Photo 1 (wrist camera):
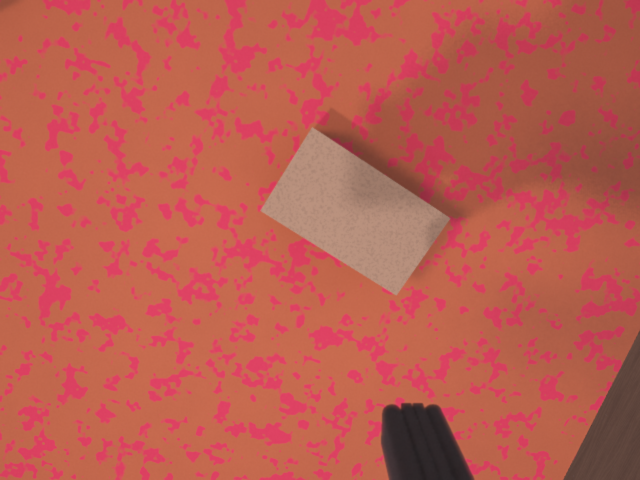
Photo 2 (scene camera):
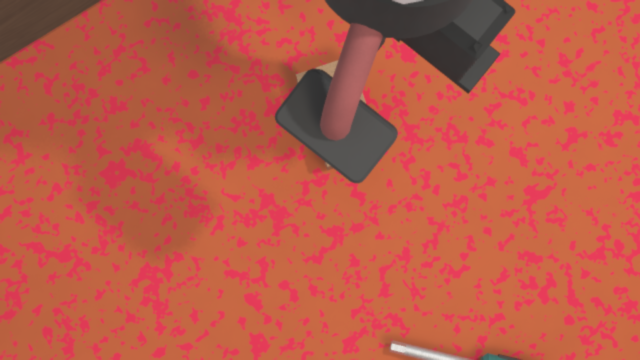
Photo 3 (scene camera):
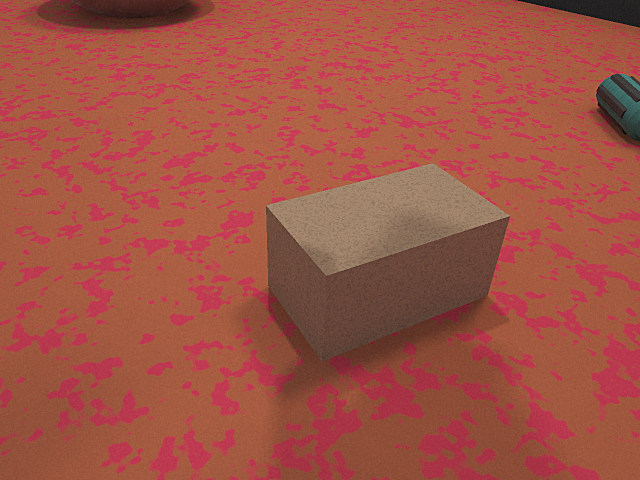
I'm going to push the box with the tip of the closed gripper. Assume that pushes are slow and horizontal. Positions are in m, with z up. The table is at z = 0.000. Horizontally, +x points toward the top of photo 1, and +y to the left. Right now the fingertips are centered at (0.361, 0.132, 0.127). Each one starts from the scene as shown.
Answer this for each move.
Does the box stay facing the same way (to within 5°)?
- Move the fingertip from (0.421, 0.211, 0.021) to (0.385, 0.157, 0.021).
No
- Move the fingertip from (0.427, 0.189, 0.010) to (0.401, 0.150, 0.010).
Yes
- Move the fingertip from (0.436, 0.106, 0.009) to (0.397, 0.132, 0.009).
Yes
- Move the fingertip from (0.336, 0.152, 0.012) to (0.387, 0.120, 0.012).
No
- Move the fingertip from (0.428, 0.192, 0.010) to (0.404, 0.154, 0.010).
Yes
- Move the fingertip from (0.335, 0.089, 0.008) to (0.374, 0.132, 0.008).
No
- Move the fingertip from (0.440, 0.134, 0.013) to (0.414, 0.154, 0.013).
No
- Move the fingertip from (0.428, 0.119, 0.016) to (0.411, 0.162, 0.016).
No
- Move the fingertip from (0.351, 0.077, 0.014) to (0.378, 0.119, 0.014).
Yes
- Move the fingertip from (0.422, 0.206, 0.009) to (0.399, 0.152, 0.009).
Yes
